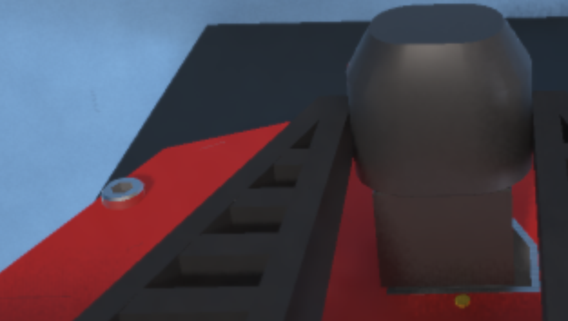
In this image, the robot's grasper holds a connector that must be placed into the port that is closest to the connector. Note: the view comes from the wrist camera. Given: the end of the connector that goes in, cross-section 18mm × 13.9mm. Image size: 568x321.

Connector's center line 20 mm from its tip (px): (442, 132)
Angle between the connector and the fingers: 92 degrees
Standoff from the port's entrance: 0.2 mm
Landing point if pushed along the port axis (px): (449, 256)
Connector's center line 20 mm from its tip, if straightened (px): (443, 132)

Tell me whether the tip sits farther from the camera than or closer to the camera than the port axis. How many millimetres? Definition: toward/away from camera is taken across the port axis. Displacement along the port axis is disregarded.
0.2 mm closer

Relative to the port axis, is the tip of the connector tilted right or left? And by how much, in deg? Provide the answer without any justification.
0 degrees

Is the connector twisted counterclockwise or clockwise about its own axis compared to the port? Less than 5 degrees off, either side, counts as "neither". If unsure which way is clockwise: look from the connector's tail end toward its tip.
neither

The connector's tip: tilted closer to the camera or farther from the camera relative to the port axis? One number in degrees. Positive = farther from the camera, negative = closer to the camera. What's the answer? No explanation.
0
